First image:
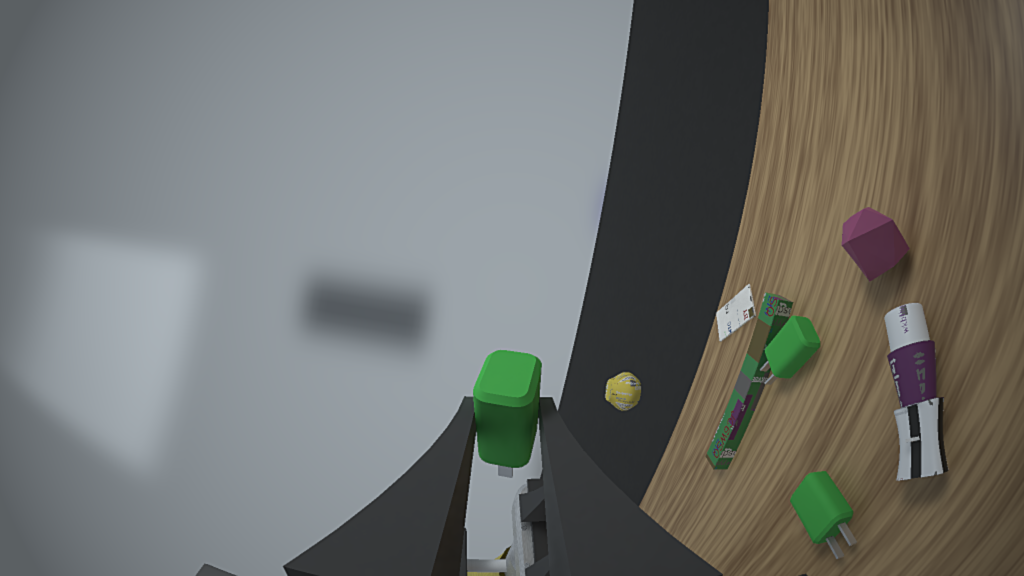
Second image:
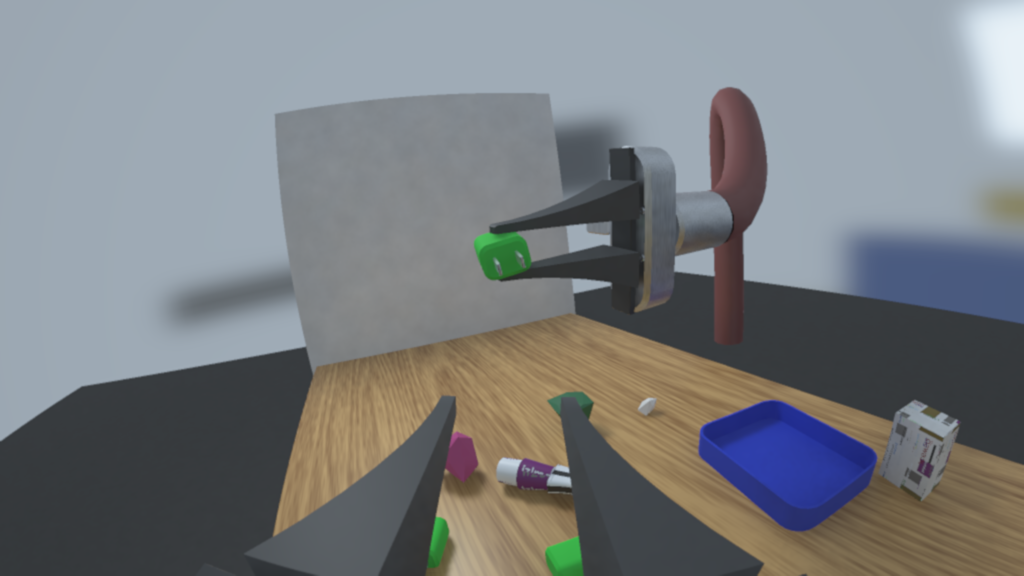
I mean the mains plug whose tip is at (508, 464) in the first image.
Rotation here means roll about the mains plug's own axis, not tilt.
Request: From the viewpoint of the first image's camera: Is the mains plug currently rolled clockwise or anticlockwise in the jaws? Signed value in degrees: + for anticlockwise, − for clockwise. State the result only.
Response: -11.9

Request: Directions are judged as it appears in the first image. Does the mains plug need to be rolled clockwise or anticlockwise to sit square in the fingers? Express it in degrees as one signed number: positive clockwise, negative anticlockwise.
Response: -11.9

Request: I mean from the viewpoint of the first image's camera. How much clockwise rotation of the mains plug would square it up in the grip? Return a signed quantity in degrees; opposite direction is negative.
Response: -11.9
